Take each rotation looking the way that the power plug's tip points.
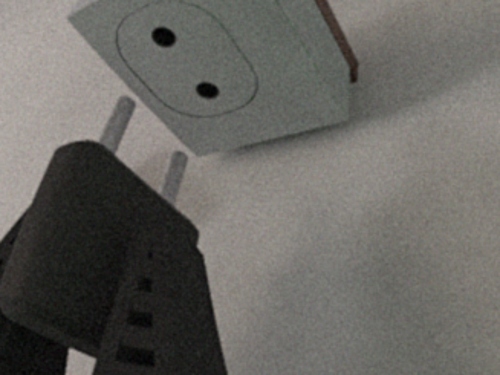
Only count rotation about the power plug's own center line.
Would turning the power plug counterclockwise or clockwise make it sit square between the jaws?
clockwise
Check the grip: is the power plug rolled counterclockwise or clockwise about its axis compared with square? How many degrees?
17° counterclockwise
